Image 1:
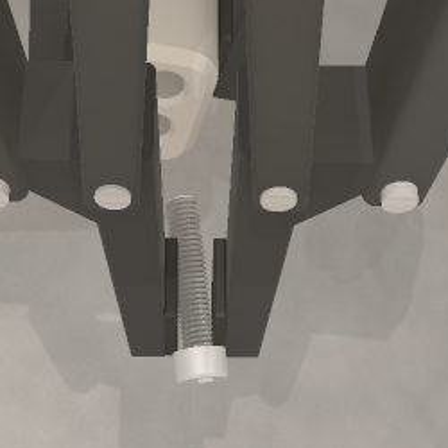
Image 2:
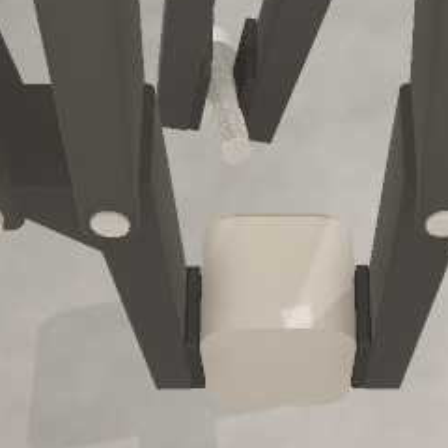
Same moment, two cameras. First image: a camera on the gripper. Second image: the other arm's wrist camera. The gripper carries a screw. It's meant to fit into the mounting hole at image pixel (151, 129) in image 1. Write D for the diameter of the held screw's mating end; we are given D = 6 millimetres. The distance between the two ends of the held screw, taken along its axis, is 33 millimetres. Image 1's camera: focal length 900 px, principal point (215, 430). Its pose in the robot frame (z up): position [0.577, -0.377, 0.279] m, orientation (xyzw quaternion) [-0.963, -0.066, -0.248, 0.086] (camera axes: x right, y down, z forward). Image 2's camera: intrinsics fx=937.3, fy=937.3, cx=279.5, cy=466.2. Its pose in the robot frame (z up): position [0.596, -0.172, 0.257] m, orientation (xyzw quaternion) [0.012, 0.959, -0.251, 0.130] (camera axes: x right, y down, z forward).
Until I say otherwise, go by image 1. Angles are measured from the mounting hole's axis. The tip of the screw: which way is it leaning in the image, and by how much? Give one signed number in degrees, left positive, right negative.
8°
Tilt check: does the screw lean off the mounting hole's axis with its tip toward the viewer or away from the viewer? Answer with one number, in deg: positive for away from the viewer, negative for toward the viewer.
-15
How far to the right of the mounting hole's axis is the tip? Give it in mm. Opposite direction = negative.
6
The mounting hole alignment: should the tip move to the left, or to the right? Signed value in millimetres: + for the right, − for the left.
-6
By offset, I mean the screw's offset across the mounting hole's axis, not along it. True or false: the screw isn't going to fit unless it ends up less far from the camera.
False
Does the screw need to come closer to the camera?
No.
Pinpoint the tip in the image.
(181, 200)
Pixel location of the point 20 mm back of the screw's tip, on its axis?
(194, 309)
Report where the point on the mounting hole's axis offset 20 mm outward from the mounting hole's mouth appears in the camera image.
(149, 217)
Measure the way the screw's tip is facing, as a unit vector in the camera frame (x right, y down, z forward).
[-0.12, -0.99, 0.08]
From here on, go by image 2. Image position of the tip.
(236, 152)
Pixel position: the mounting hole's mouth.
(261, 270)
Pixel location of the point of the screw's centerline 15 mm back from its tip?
(223, 101)
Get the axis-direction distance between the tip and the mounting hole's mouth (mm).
20
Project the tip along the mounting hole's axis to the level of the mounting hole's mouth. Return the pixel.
(234, 248)
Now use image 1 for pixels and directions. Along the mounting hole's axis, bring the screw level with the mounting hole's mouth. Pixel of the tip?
(182, 108)
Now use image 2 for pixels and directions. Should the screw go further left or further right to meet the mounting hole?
right
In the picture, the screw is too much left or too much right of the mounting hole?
Too much left
